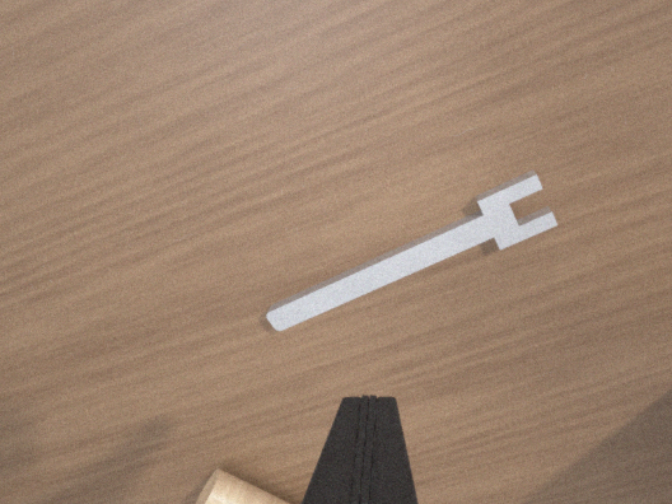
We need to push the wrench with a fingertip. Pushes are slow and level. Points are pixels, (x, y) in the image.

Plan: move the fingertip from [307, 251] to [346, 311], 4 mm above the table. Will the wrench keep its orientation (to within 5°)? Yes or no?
No
